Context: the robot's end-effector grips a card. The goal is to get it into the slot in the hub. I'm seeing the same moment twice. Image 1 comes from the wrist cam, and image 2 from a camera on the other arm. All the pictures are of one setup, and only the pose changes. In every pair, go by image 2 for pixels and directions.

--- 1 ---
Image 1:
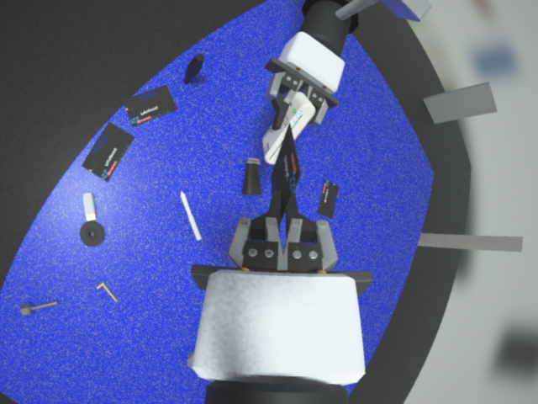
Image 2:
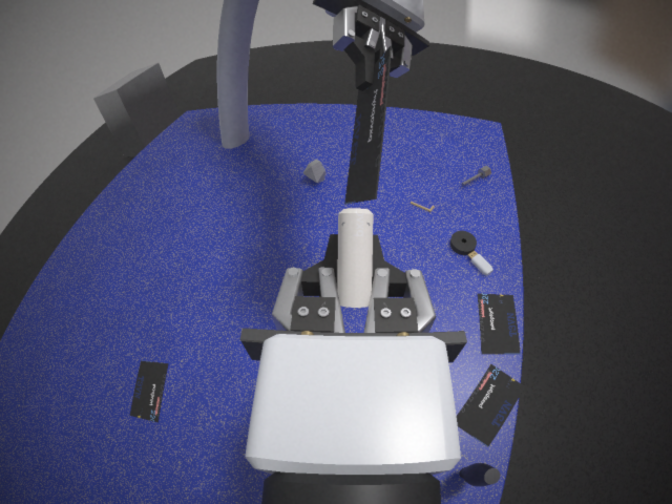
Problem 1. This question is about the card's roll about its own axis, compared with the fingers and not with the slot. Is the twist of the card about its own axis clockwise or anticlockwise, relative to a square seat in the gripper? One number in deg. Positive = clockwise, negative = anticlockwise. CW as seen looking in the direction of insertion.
16

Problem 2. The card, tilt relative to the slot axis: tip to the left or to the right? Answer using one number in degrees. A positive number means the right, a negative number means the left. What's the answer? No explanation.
-6

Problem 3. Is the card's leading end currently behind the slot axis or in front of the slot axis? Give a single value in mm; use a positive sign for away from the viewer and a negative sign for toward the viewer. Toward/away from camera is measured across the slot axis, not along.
9

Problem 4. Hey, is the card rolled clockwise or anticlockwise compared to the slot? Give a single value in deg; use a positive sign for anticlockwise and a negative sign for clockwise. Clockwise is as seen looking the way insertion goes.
16

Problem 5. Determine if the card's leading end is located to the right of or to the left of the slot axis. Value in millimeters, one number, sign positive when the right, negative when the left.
0
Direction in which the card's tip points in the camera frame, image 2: [-0.12, 0.99, 0.08]

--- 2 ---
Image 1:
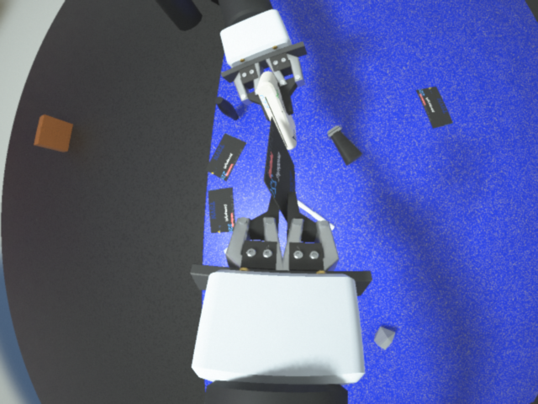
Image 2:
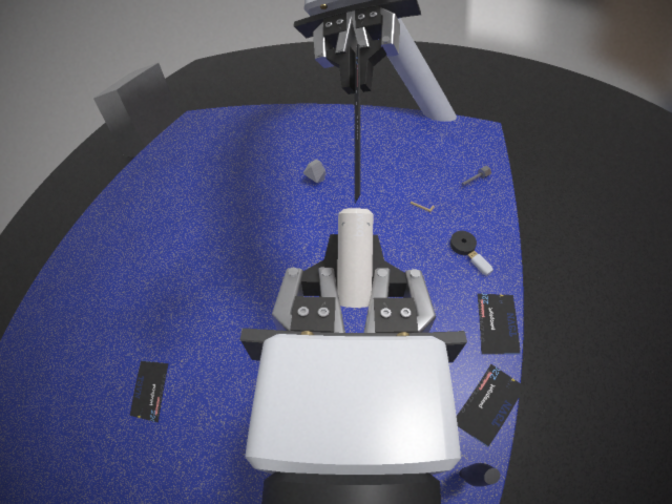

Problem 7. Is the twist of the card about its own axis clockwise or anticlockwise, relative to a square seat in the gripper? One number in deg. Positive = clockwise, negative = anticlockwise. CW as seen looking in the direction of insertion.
-24

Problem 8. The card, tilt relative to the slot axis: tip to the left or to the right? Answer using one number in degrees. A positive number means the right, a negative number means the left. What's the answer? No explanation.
0

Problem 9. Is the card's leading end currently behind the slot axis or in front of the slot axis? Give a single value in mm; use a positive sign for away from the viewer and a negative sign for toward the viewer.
15

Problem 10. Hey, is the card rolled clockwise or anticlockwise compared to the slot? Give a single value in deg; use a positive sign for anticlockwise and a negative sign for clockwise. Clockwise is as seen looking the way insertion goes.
1

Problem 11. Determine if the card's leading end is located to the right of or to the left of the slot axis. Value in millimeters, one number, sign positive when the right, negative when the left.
-1
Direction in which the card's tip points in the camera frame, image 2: [-0.01, 1.00, 0.08]

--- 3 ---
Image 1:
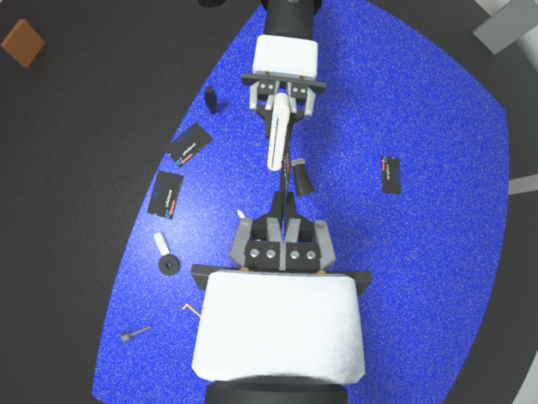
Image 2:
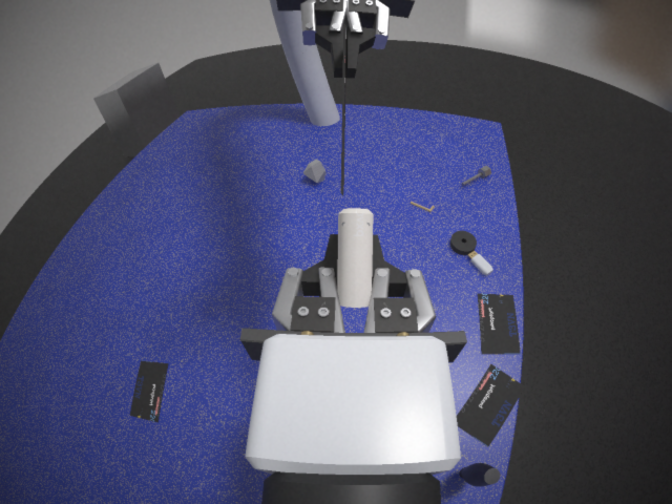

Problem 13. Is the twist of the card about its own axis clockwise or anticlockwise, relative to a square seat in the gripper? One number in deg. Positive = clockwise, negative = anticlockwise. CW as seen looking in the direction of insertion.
5

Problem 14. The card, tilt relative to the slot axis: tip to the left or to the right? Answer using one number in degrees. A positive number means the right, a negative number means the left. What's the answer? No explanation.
-1

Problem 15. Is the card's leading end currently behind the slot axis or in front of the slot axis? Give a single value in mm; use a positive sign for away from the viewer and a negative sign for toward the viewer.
2

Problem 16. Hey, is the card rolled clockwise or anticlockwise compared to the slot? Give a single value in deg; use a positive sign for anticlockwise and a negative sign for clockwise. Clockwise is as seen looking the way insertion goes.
0

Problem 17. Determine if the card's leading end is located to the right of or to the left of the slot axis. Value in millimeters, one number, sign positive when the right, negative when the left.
-9
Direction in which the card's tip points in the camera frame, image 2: [-0.02, 0.99, 0.16]

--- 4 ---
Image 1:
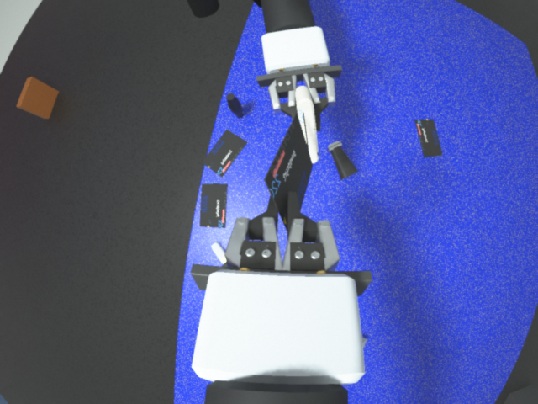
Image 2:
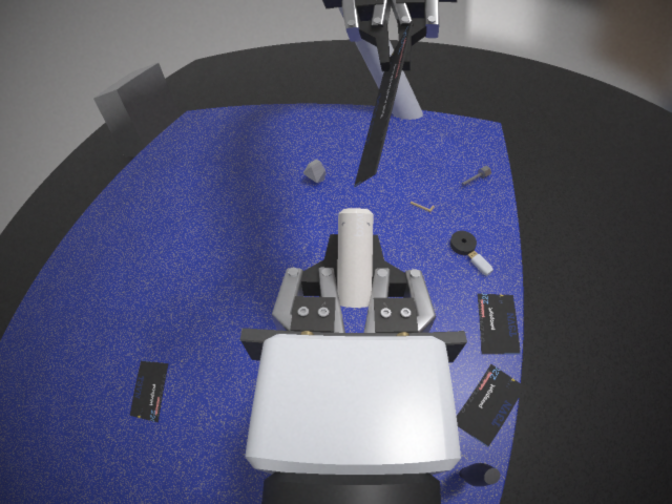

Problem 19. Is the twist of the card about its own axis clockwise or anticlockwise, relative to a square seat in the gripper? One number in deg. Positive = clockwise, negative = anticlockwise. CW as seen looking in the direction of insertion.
-20

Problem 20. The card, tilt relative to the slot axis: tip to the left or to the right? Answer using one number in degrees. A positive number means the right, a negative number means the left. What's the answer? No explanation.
-14

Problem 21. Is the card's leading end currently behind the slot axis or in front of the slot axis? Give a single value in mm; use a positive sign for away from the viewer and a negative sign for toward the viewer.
-7

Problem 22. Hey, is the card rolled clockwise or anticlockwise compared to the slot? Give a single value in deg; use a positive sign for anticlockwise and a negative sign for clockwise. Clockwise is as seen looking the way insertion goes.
8

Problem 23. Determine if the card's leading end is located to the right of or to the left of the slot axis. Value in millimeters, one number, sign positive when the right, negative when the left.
2
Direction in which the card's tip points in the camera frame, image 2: [-0.25, 0.96, 0.08]

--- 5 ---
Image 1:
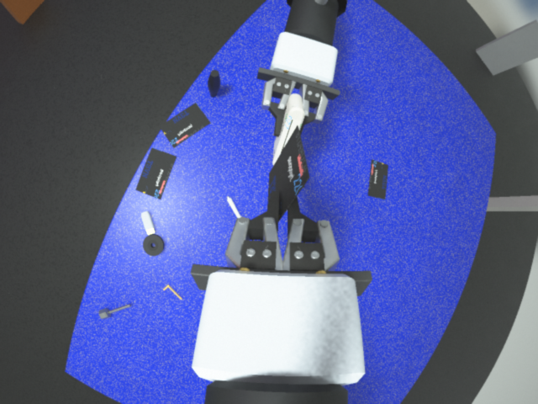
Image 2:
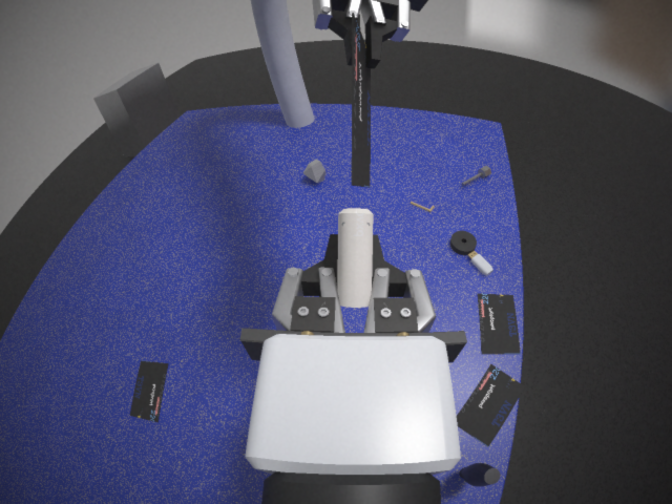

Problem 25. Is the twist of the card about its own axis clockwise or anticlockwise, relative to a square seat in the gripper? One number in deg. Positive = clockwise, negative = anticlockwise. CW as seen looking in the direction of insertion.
26

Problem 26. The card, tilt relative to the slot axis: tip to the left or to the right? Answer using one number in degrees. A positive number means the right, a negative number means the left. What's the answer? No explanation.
-1

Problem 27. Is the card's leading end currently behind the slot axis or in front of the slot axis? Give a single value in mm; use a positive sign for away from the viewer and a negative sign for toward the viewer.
-2

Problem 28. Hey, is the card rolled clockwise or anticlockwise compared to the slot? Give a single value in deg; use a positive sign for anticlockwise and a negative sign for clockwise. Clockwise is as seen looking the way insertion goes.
-12

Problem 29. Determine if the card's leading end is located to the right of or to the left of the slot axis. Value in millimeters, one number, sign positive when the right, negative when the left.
2
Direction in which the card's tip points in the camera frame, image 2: [-0.01, 0.98, 0.20]
